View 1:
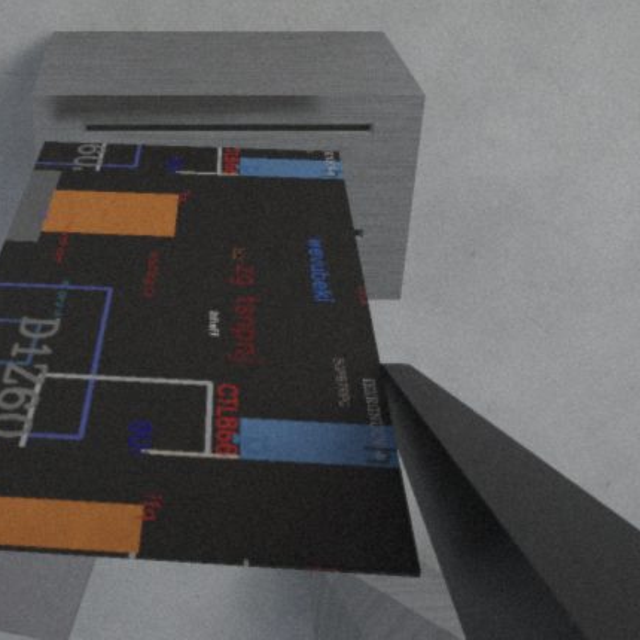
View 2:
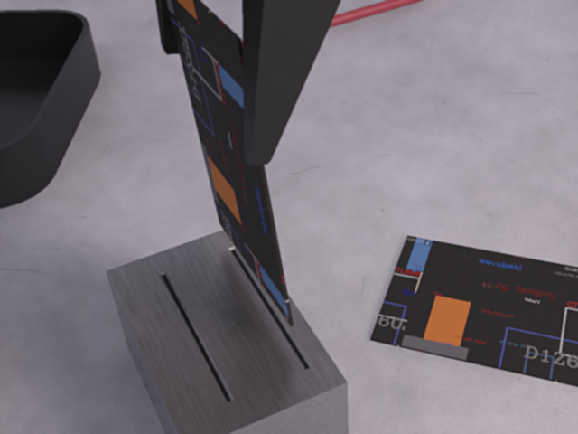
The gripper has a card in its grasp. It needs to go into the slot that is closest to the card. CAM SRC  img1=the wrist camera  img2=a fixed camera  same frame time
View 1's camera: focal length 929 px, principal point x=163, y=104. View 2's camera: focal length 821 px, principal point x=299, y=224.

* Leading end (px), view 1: x=190, y=147
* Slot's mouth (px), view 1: x=227, y=129
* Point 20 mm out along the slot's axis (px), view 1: x=235, y=179
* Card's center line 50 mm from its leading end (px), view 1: x=172, y=325
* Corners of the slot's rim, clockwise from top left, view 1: x=90, y=126, x=365, y=126, x=364, y=132, x=91, y=132
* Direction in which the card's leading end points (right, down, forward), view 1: [0.07, -0.44, 0.90]
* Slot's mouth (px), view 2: x=267, y=303
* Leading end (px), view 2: x=253, y=271
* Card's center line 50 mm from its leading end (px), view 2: x=223, y=128
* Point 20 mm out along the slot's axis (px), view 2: x=261, y=254
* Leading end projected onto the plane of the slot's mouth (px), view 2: x=255, y=287
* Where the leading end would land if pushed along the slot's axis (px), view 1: x=189, y=131
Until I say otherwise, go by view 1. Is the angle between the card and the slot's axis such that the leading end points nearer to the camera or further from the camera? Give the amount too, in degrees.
Nearer, 2 degrees
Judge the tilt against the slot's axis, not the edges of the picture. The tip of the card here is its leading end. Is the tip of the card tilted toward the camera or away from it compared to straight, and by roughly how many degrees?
Toward the camera, 2°
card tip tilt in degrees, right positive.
5
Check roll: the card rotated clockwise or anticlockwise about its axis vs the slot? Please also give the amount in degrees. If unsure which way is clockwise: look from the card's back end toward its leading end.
0 degrees
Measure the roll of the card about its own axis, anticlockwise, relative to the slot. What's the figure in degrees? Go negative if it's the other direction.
0
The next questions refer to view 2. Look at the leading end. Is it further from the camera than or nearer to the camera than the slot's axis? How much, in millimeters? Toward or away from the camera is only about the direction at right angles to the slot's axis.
Further, 7 mm
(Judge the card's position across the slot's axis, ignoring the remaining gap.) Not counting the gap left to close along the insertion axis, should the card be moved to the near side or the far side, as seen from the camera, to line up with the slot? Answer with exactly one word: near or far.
near
